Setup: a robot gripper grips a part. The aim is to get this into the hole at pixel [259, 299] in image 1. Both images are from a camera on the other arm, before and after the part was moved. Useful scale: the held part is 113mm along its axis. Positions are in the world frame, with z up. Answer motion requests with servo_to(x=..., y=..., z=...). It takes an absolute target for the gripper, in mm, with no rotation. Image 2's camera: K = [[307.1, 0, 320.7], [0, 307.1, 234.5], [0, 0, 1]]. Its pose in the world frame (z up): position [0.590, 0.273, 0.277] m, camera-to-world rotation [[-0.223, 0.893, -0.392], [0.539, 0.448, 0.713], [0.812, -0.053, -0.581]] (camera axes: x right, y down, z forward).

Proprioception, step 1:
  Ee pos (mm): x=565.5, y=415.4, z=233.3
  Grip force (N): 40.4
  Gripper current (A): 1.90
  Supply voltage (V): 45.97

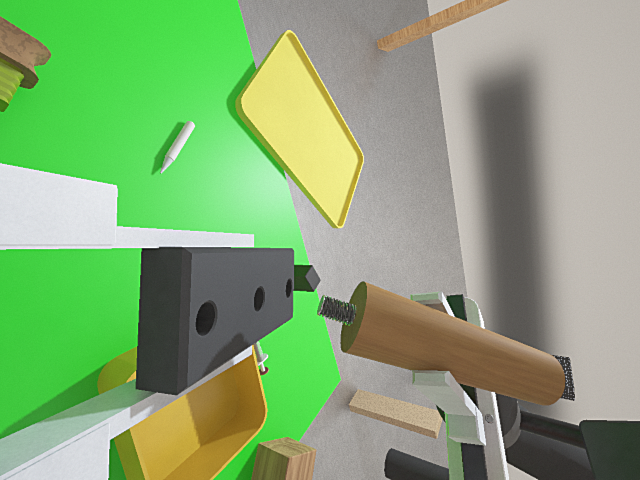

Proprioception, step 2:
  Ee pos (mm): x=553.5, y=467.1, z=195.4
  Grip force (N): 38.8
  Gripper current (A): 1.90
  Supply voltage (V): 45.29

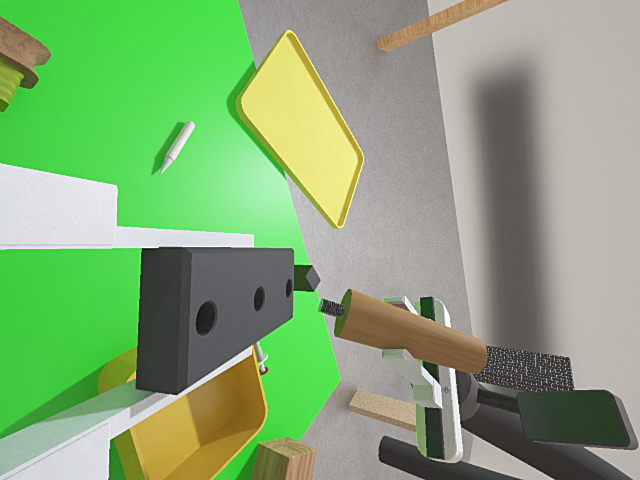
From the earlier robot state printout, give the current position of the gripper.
x=553.5, y=467.1, z=195.4
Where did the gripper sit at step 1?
x=565.5, y=415.4, z=233.3
